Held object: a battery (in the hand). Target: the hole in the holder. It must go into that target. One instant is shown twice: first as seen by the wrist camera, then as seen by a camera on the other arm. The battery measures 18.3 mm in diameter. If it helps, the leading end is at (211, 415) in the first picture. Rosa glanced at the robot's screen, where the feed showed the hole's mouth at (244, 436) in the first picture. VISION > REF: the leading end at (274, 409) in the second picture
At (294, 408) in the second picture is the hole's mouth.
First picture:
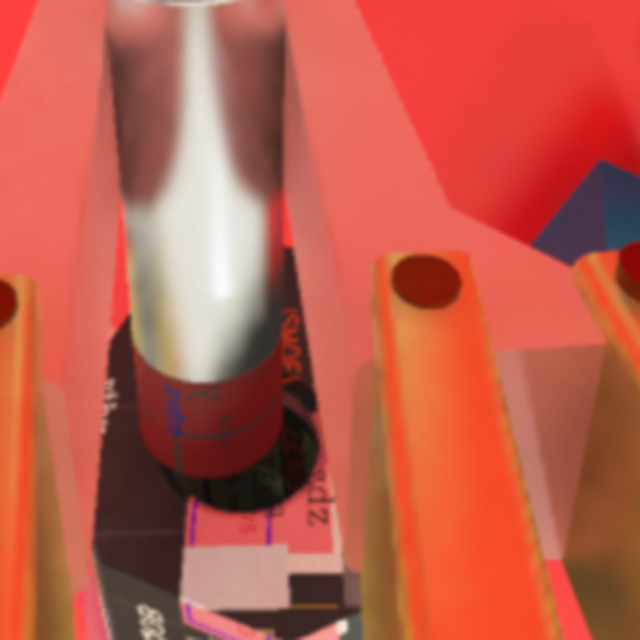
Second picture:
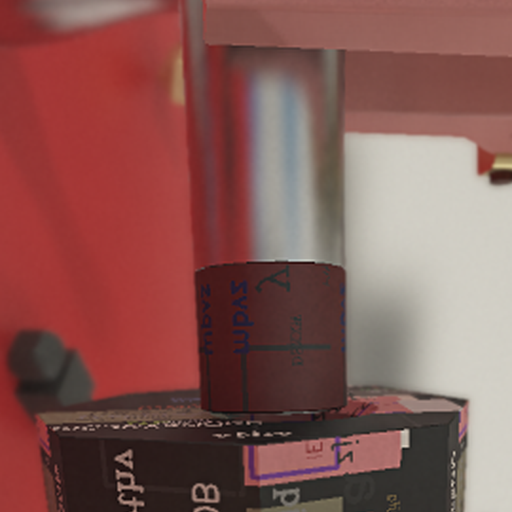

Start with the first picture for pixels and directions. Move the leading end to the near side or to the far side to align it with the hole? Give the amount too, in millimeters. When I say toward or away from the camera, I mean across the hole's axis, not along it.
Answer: 3 mm to the near side
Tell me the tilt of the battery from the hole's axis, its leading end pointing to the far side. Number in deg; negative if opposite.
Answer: 1
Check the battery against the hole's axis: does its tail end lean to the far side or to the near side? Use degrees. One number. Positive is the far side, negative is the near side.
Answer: -1
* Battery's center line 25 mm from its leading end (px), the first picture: (205, 266)
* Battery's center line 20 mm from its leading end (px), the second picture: (269, 239)
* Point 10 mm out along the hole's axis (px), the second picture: (292, 330)
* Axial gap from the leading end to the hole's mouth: 1 mm
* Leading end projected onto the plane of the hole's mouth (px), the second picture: (274, 414)
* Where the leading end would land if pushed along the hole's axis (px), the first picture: (211, 419)
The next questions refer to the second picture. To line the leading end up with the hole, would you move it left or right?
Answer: Right
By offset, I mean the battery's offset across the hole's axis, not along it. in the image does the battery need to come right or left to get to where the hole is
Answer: right
